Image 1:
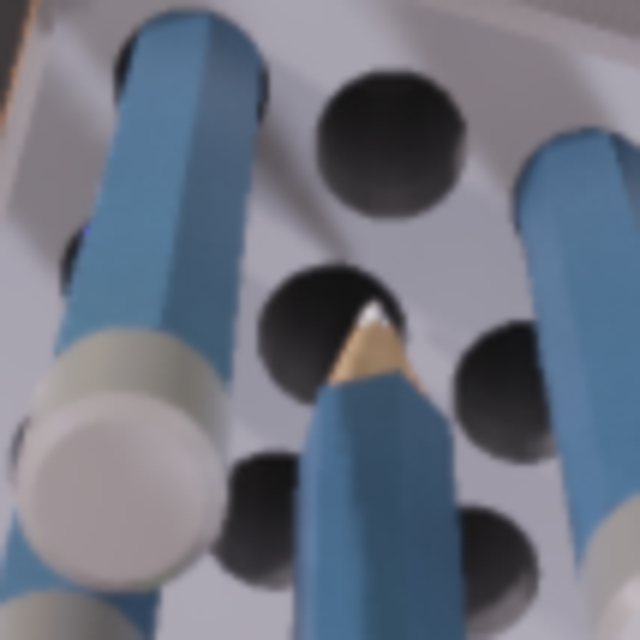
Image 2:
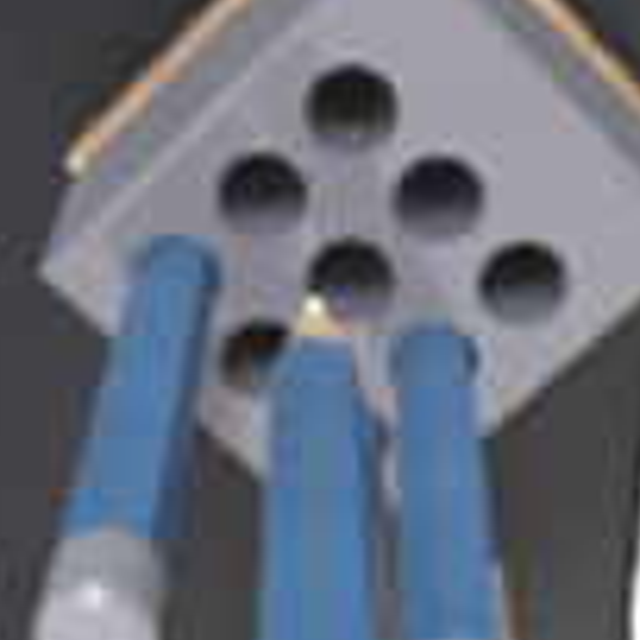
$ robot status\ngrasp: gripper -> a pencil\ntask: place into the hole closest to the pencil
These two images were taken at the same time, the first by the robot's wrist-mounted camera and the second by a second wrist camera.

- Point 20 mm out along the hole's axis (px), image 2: (348,346)
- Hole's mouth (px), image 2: (349,282)
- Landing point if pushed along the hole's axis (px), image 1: (374,298)
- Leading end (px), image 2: (315,300)
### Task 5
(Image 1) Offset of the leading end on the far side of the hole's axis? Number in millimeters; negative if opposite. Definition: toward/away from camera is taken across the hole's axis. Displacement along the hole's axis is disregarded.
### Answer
-3
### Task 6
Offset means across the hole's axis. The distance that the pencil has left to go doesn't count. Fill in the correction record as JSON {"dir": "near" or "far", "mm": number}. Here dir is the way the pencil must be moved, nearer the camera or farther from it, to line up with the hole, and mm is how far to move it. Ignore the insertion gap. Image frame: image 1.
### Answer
{"dir": "far", "mm": 3}
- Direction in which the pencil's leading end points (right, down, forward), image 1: [-0.02, -0.42, 0.91]
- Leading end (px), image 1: (374,311)
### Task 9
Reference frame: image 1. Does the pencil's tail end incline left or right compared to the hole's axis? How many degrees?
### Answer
0 degrees
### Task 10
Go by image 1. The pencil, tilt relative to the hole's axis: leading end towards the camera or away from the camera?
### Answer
Towards
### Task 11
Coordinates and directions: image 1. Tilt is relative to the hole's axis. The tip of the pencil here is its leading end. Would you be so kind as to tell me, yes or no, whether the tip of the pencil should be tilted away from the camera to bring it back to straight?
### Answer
Yes
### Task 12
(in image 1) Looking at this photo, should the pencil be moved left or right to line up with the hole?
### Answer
It should be moved left.
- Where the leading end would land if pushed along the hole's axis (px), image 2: (315,290)
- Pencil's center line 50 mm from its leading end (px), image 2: (317,470)
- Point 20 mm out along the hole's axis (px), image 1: (331,425)
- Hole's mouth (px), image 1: (332,337)
